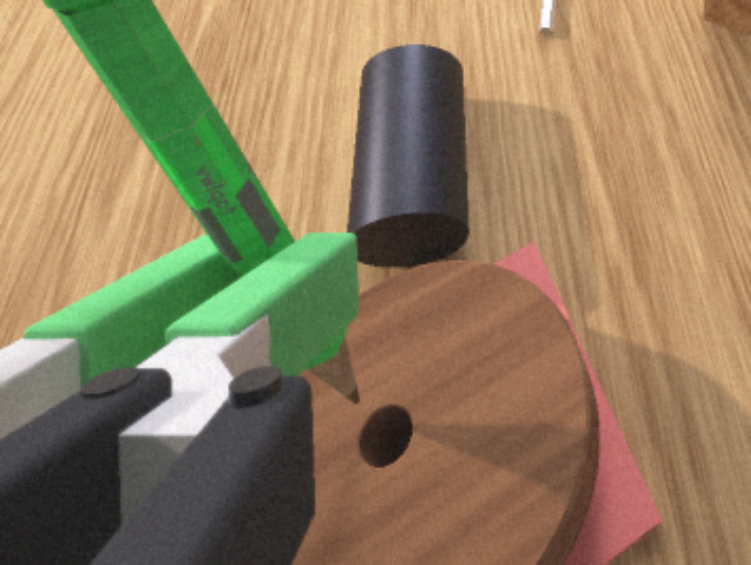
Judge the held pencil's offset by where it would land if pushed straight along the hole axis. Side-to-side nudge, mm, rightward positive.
5.0 mm
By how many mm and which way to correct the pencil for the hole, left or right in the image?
5.0 mm right
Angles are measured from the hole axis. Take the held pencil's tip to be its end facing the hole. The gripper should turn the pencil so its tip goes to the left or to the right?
So the tip goes to the left.
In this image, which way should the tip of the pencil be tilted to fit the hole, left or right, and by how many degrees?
Left, 6 degrees
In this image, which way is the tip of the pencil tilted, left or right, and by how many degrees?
Right, 6 degrees
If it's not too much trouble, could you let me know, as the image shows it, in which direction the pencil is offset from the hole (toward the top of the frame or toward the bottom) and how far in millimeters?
Toward the top of the frame, 4.6 mm
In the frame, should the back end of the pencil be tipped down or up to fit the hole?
down
